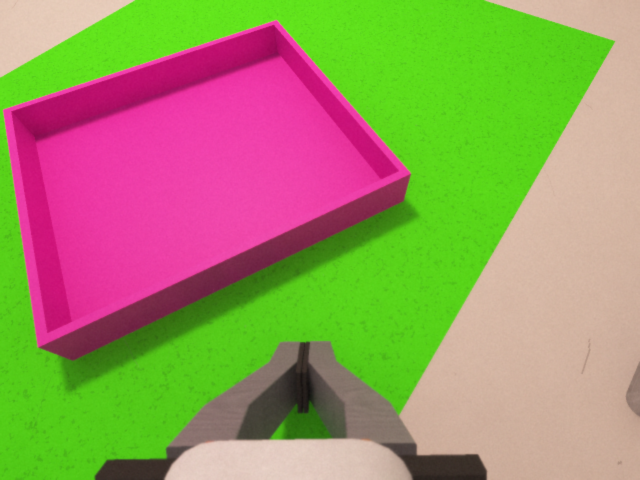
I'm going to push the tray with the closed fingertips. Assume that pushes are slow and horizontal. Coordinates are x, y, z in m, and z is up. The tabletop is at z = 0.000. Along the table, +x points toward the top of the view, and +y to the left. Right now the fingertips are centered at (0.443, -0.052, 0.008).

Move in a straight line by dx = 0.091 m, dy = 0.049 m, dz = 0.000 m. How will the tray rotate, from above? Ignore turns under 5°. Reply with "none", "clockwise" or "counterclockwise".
none
